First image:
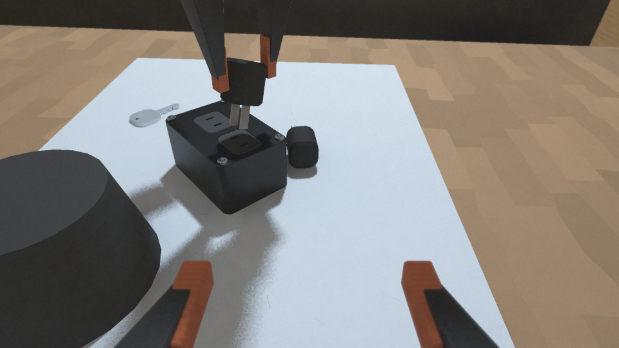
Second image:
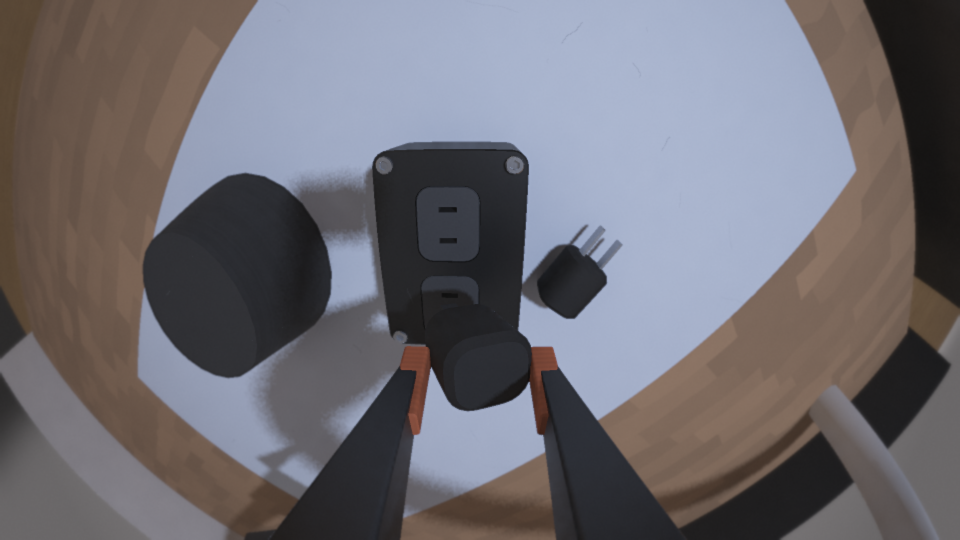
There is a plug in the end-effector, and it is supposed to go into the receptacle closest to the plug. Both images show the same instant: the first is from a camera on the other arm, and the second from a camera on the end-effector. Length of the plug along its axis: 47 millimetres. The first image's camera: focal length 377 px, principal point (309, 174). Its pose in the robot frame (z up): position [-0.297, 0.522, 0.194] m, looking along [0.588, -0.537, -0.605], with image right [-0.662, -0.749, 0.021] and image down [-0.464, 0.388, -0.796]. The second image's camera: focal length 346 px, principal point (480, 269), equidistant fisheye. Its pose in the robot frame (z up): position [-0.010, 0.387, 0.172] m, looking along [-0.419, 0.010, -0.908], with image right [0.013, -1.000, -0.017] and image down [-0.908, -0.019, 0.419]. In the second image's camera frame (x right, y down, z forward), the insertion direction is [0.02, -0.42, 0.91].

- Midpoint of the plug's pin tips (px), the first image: (238, 127)
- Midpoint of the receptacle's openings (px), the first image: (239, 140)
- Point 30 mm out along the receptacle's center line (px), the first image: (235, 104)
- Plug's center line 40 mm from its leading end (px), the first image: (244, 71)
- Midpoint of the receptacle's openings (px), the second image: (450, 308)
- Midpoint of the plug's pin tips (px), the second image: (448, 320)
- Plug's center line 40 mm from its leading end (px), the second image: (483, 365)
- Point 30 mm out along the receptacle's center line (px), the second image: (442, 351)
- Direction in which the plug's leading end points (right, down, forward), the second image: [-0.35, -0.21, 0.91]
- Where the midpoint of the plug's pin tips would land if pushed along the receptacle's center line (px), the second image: (451, 306)
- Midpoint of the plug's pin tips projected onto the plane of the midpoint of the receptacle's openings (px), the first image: (239, 140)
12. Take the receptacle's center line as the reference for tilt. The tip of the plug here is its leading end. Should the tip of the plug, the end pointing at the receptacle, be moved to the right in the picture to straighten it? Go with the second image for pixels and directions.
Yes
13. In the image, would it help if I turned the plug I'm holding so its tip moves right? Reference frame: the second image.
Yes
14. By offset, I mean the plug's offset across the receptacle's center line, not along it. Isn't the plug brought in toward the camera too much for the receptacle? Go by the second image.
Yes
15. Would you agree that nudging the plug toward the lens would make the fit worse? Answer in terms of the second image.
Yes
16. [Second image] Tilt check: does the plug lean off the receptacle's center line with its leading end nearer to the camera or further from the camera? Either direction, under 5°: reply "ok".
Further
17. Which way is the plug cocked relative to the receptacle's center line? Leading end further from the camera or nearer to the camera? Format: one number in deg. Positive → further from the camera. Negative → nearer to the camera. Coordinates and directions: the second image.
16
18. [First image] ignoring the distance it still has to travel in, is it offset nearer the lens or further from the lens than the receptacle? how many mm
further from the lens, 0.9 mm
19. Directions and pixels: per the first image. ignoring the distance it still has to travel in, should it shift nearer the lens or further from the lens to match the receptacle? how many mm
nearer the lens, 0.9 mm
